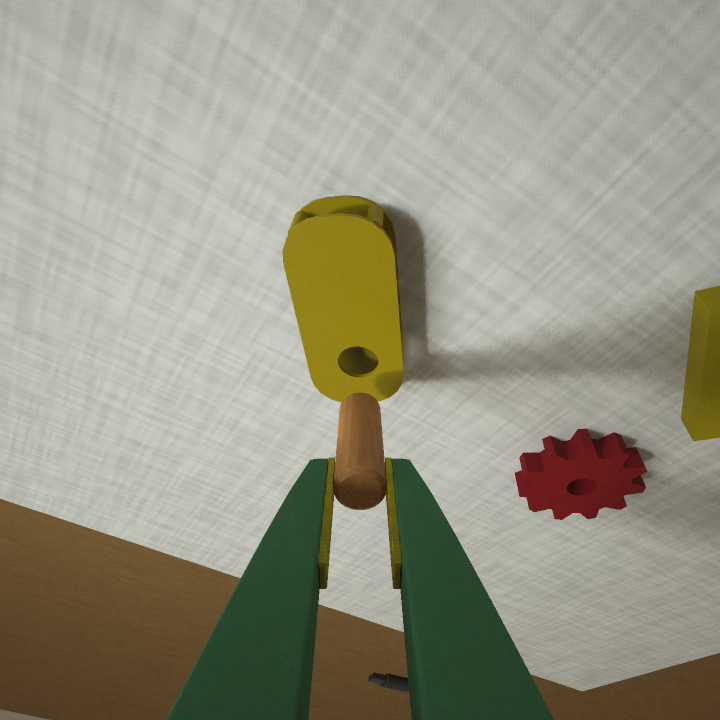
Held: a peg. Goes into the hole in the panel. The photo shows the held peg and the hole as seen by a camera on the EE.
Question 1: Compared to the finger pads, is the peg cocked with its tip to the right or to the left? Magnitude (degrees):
0°
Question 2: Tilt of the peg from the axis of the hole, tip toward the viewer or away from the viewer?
away
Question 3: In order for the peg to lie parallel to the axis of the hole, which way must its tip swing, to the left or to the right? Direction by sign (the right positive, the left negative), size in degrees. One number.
2
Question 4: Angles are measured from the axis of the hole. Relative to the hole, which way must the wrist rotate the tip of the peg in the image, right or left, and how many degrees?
Right, 2 degrees
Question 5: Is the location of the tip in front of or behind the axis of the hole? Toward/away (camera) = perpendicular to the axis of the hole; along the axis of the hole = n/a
behind
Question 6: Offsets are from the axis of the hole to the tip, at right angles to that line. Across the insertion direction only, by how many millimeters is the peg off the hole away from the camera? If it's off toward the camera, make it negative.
+7.6 mm
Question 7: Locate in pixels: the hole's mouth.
(358, 362)
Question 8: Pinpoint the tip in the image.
(359, 408)
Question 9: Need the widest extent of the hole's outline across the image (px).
41 px
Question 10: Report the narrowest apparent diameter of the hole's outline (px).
30 px
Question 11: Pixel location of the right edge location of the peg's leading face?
(376, 410)
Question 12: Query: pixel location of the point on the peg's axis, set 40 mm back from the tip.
(359, 478)
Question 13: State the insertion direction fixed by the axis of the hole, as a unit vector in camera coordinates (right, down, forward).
[0.07, -0.65, 0.75]
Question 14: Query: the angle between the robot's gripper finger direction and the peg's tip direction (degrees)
0°
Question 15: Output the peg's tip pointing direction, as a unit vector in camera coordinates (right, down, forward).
[0.00, -0.38, 0.93]
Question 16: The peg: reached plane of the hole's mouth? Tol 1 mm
no
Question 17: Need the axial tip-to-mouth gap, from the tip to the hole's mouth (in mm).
15.4 mm
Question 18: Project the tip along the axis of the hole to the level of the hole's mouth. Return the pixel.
(362, 378)
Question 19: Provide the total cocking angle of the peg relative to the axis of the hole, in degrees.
19°
